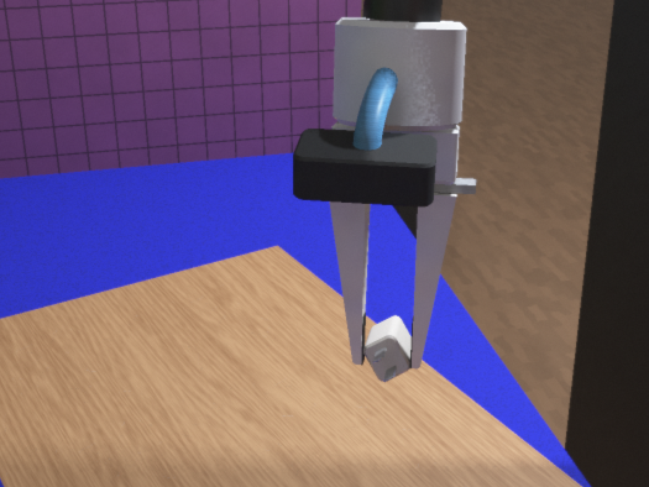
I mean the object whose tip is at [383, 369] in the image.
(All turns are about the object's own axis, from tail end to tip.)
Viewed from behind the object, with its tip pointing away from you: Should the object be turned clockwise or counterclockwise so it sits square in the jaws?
Counterclockwise
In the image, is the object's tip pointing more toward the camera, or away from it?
Toward
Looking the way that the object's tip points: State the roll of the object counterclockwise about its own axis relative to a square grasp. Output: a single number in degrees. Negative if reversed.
-31
